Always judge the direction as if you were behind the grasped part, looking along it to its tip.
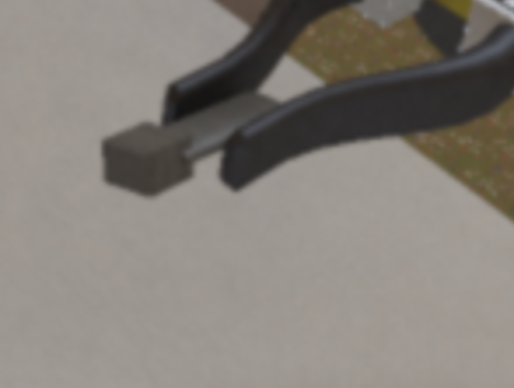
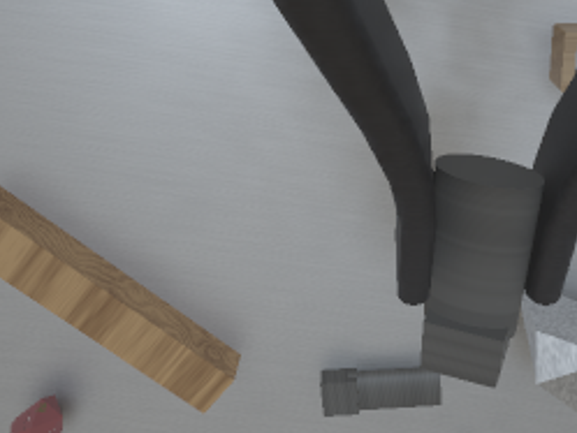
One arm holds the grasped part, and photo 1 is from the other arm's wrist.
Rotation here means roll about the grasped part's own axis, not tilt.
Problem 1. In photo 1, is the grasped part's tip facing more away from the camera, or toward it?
toward

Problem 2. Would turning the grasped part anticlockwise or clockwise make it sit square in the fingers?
anticlockwise

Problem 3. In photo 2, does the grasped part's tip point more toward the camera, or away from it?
away

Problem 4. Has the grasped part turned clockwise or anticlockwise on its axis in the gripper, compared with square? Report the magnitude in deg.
clockwise, 19°
